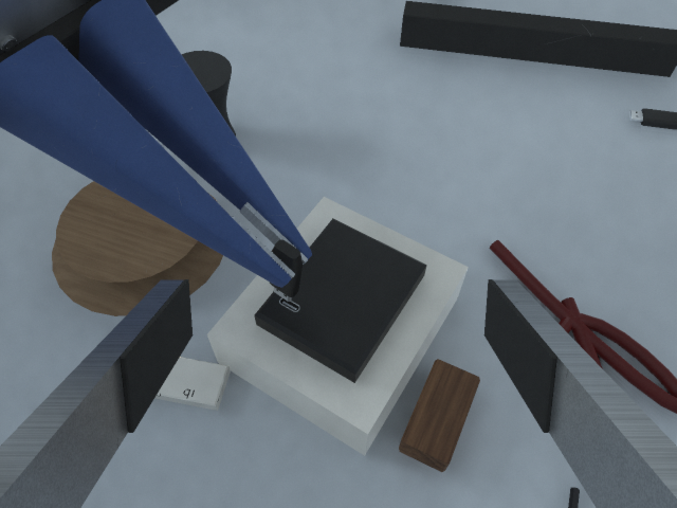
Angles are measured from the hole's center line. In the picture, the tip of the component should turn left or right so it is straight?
right
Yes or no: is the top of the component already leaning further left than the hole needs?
no
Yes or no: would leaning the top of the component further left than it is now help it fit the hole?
yes
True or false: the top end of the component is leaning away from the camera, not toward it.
False
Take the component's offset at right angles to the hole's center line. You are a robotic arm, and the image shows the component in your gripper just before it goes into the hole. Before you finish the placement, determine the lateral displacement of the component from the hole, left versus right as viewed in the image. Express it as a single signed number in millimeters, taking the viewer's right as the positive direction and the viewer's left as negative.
-2 mm
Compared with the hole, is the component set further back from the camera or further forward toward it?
Further forward
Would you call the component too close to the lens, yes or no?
Yes
